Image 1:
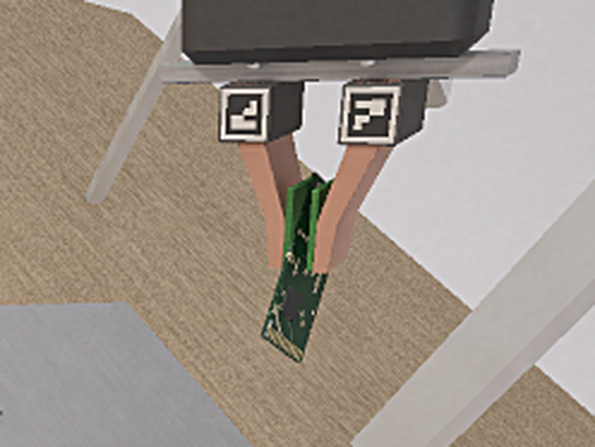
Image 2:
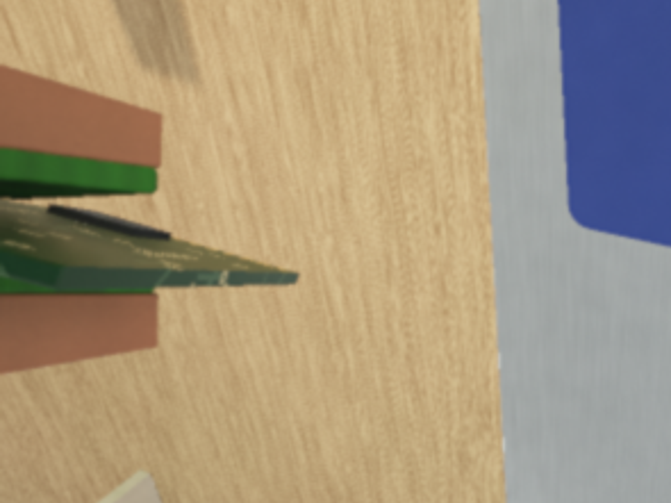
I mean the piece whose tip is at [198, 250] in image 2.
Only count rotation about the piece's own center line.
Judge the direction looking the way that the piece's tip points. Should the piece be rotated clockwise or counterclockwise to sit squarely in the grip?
Counterclockwise

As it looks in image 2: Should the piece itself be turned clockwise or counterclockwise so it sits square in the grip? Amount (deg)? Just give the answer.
Counterclockwise, 16 degrees

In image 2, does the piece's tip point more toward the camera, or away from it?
Away
